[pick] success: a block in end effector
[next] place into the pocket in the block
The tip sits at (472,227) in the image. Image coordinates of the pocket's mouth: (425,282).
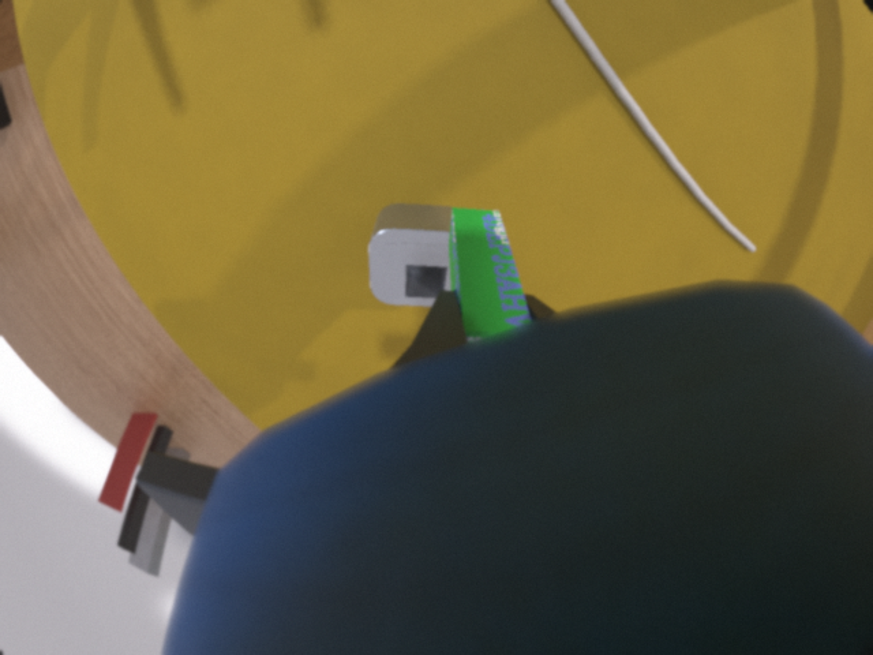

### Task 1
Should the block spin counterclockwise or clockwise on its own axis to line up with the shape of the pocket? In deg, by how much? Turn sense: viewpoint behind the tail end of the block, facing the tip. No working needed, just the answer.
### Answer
clockwise, 1°

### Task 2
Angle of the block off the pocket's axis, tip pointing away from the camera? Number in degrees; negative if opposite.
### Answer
-4

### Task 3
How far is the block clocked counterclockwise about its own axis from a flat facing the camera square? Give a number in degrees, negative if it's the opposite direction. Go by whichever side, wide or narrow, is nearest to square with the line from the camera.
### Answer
-16

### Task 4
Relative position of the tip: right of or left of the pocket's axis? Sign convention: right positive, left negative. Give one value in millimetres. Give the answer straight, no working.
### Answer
21.8

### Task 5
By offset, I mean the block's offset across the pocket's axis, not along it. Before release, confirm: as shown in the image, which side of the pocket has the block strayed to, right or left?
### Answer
Right

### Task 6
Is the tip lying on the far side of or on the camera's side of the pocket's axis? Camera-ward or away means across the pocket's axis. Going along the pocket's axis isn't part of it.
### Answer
camera's side

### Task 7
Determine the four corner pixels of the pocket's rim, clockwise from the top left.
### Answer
(405,264), (447,266), (443,298), (404,296)

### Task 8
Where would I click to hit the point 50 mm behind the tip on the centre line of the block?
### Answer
(488,324)

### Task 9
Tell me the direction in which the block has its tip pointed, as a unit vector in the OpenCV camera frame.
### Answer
[0.00, -0.75, 0.66]

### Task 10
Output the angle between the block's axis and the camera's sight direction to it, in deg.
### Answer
32°

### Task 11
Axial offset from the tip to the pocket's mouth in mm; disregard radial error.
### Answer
12.6 mm

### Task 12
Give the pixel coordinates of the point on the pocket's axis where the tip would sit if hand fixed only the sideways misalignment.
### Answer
(425,299)

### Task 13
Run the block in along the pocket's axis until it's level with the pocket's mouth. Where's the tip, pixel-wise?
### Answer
(469,213)
